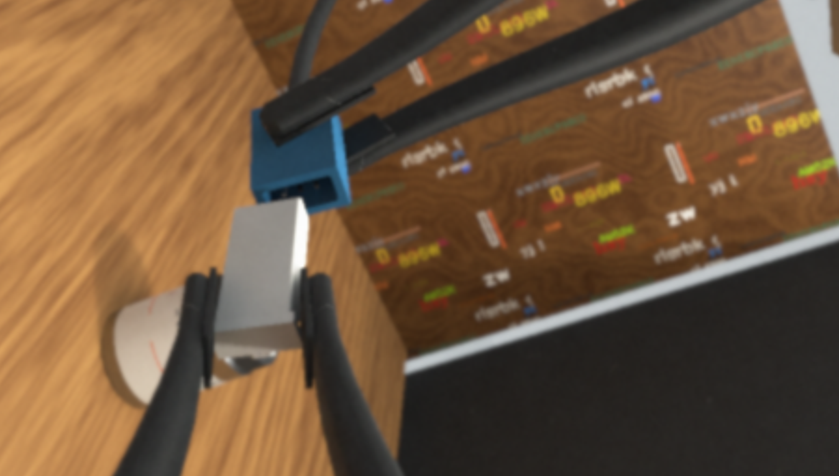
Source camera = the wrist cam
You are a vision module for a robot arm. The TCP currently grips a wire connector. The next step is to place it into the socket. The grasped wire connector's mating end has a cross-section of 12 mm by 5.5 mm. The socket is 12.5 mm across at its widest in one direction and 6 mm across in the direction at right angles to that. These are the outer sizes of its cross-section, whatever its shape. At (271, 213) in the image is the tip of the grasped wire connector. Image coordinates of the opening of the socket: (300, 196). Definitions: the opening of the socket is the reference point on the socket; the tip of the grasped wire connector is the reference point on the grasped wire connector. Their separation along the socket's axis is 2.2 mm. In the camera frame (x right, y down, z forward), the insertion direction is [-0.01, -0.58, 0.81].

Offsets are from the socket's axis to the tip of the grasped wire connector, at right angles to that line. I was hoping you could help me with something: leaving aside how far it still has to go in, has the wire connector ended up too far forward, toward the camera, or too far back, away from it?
back
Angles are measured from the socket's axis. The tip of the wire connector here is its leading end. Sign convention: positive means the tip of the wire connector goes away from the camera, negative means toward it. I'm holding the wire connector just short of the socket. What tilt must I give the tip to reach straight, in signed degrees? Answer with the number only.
2
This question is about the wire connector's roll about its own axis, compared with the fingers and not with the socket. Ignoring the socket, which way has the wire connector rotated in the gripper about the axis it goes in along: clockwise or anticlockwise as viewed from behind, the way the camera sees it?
anticlockwise
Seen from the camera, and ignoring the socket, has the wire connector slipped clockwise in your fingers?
No
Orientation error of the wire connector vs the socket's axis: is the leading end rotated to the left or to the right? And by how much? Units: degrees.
Right, 5°
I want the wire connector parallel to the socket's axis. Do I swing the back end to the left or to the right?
Right
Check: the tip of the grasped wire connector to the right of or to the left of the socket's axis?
Left
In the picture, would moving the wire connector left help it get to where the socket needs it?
No
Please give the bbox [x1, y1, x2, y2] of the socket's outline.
[261, 174, 339, 217]
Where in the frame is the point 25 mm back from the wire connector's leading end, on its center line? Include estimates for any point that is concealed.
(257, 324)
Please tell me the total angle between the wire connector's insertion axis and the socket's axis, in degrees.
6°
